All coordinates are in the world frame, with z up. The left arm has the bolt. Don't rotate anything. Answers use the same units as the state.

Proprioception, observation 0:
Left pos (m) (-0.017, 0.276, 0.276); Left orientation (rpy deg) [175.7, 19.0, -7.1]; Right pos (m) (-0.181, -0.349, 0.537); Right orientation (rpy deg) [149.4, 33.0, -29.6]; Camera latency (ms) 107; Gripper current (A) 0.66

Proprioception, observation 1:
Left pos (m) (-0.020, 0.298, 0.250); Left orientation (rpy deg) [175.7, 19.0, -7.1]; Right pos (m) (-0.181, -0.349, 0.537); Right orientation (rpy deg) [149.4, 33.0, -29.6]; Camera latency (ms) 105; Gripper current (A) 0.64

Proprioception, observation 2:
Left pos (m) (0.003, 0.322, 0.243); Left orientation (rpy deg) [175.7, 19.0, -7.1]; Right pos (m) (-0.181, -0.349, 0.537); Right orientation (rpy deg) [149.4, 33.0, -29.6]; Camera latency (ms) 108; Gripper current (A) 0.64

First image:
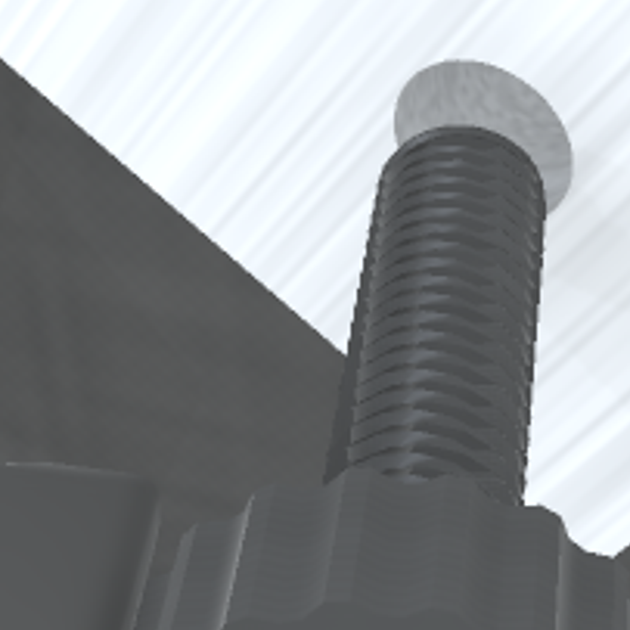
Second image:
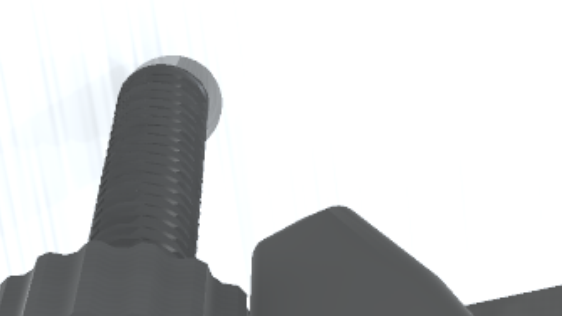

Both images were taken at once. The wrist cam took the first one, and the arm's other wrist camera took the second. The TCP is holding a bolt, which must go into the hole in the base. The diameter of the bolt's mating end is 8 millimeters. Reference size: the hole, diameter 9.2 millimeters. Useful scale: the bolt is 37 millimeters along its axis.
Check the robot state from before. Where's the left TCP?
(0.003, 0.322, 0.243)
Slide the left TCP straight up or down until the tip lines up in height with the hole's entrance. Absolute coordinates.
(0.003, 0.322, 0.241)
